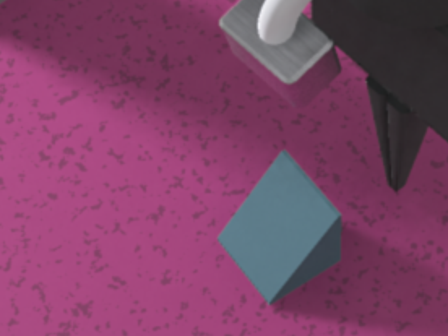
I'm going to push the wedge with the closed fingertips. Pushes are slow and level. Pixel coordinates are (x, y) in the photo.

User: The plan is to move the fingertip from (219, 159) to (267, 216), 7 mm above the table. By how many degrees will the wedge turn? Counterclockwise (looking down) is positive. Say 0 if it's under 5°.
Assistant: 0
